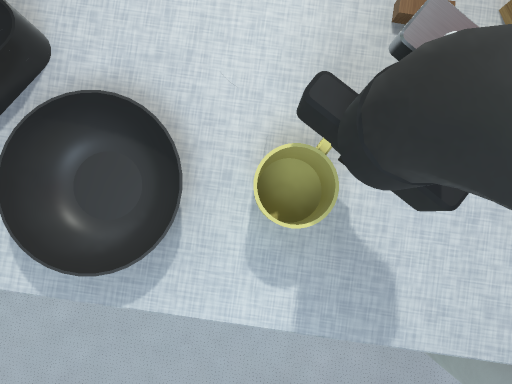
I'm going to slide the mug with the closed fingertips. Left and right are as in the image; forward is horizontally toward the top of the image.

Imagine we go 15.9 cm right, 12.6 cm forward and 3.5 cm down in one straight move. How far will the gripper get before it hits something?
All the way
